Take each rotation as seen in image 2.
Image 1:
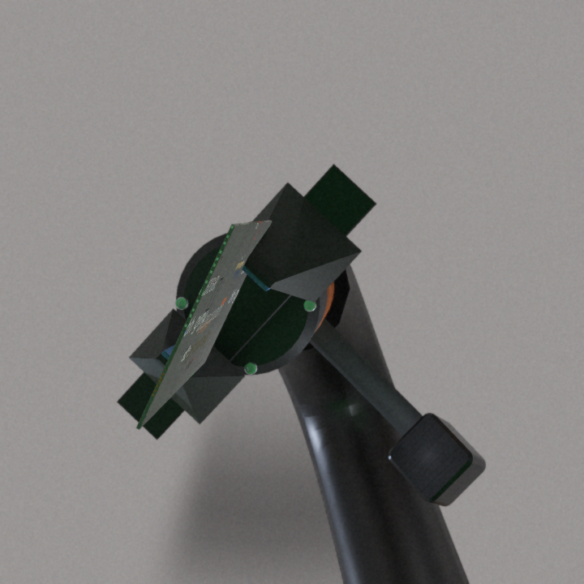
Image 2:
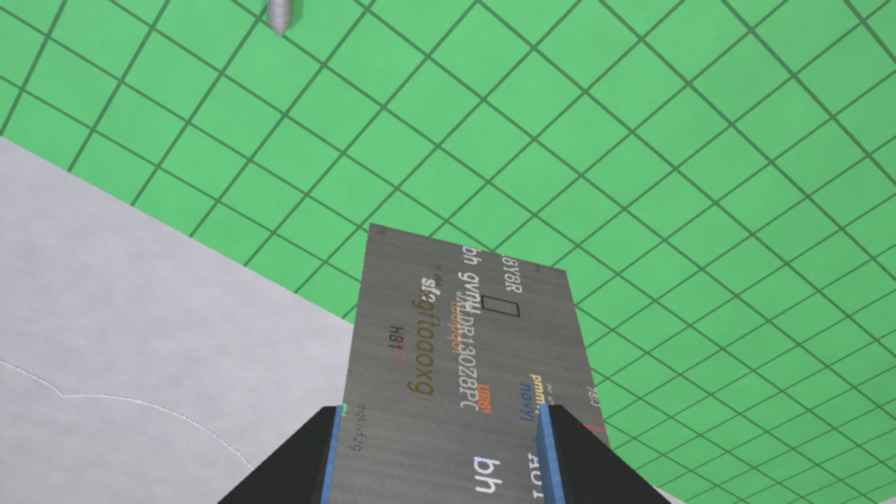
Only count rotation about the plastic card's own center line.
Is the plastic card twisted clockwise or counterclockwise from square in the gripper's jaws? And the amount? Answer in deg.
Clockwise, 17°

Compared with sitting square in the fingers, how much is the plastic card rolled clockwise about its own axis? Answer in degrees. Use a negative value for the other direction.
17
